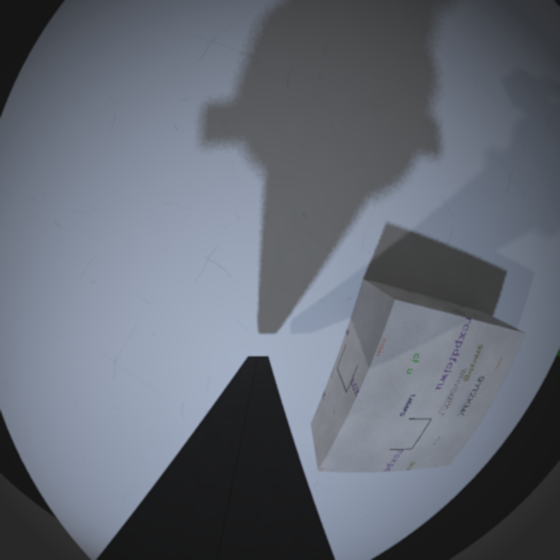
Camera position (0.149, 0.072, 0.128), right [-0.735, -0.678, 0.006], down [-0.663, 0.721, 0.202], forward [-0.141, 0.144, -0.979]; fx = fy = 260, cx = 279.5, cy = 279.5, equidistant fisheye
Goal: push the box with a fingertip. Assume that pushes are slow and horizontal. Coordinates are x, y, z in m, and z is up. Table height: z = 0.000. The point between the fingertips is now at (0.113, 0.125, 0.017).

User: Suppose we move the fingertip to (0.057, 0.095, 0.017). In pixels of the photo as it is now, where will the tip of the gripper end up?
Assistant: (375, 382)

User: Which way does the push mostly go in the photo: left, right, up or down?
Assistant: right

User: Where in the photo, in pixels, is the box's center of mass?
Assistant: (419, 388)

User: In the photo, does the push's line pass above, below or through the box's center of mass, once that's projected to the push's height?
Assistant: Through it

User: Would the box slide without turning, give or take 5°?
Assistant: Yes.
